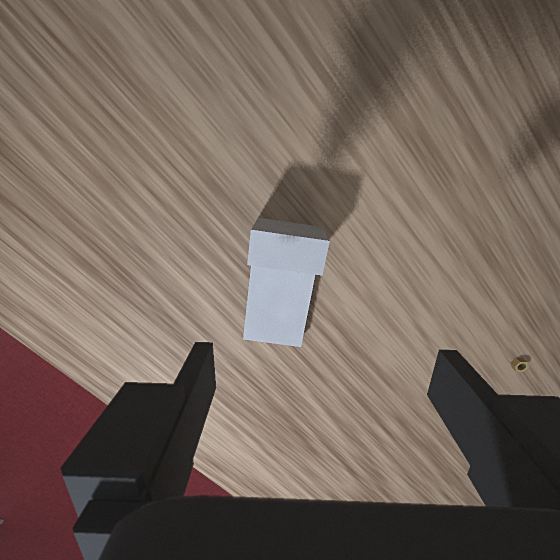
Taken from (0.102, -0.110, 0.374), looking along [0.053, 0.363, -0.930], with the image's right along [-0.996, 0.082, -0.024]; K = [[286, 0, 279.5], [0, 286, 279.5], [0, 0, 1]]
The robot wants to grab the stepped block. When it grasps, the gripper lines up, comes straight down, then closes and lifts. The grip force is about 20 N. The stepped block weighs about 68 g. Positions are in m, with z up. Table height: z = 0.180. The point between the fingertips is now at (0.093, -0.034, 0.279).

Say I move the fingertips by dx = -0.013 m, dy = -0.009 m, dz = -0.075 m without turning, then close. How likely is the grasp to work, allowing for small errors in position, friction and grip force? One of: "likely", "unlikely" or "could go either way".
unlikely
